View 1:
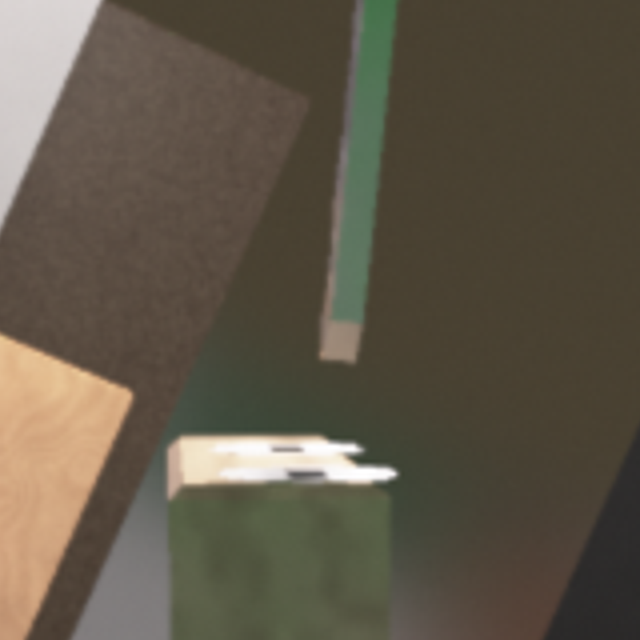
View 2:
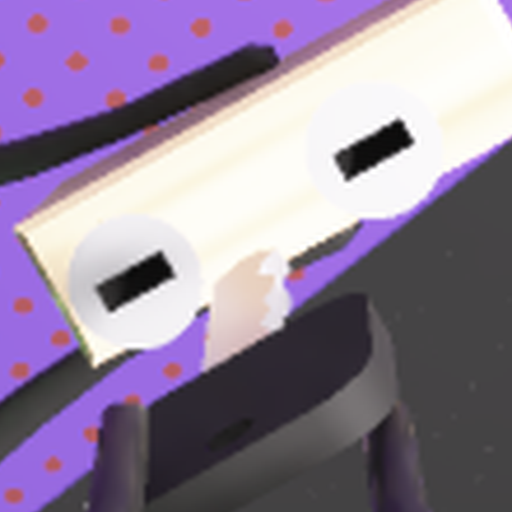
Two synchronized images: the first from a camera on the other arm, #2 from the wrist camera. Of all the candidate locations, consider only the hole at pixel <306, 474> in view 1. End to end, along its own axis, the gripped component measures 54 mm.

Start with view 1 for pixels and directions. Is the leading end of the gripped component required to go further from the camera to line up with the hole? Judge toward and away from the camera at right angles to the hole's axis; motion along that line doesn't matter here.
No
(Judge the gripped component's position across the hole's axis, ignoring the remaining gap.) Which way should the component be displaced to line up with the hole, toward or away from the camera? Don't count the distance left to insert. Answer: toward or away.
toward
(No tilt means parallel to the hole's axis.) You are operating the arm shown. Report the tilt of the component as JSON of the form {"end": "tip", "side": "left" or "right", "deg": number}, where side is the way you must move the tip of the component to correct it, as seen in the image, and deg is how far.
{"end": "tip", "side": "right", "deg": 6}
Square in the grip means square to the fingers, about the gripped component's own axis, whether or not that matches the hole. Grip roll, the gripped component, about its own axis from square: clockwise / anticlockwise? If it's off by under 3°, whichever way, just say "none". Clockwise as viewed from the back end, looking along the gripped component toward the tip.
Anticlockwise
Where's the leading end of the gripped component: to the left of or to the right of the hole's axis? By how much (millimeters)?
2.3 mm right
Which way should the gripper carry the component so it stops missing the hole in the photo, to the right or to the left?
It should carry it to the left.
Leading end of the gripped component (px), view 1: (337, 360)
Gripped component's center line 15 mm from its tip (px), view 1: (357, 170)
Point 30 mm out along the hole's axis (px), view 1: (307, 60)
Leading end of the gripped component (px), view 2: (254, 267)
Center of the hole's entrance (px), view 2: (135, 281)
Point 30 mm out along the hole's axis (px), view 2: (88, 351)
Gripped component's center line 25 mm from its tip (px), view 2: (248, 351)
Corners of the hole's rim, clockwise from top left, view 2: (93, 287), (161, 249), (177, 276), (109, 314)
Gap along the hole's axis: 8.0 mm
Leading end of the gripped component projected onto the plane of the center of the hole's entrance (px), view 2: (260, 251)
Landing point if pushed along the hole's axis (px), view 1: (337, 461)
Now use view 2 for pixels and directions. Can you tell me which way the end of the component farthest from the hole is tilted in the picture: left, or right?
Right
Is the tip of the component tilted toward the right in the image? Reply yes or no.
no
